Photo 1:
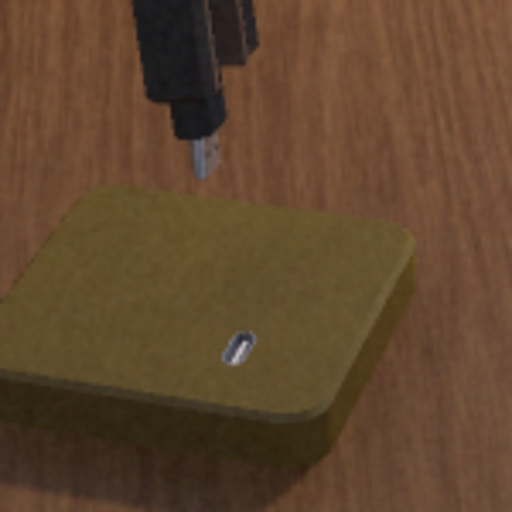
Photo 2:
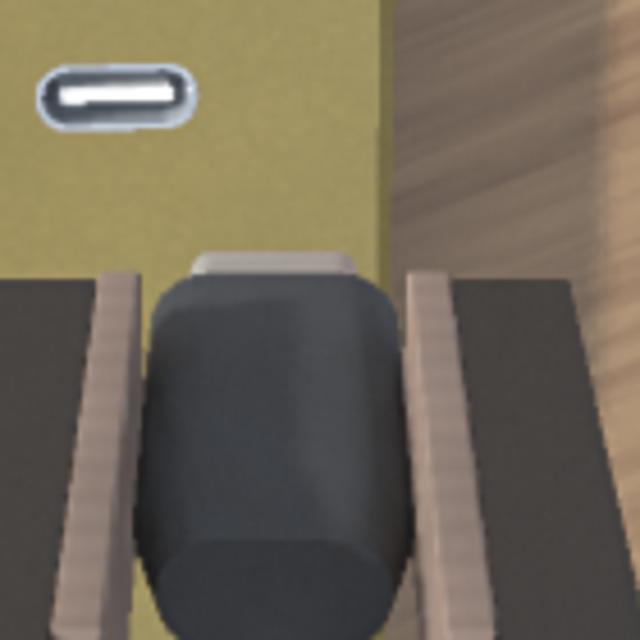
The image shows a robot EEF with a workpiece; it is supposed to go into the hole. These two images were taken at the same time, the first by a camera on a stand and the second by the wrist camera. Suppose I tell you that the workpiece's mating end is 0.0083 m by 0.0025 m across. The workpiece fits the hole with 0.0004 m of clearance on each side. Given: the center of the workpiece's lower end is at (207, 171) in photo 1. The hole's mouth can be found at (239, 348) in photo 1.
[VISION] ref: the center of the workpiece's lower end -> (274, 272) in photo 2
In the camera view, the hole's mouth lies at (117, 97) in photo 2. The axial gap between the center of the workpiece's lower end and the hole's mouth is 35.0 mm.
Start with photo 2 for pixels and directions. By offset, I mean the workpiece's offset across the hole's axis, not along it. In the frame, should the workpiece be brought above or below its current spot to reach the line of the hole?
Above

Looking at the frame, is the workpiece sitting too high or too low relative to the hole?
Too low

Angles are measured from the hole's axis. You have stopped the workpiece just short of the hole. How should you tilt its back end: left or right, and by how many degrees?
Right, 9°

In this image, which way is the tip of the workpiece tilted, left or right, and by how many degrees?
Right, 9 degrees

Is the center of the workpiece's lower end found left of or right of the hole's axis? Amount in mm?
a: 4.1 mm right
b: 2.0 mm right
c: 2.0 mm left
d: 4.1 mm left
a

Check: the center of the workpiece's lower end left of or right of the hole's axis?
Right

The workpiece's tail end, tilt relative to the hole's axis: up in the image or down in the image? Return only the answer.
Down
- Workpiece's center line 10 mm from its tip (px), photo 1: (198, 110)
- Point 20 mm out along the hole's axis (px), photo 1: (233, 242)
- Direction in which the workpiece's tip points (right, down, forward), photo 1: [0.14, 0.95, 0.27]
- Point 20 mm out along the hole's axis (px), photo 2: (155, 166)
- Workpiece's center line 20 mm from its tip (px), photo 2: (274, 449)
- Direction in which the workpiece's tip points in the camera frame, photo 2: [0.00, -0.40, 0.92]
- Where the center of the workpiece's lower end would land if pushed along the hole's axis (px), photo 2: (185, 132)
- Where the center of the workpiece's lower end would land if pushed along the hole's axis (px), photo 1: (217, 359)

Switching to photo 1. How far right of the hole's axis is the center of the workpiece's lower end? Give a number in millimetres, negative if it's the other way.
-3.6

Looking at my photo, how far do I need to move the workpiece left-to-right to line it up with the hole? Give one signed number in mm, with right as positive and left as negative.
+3.6 mm
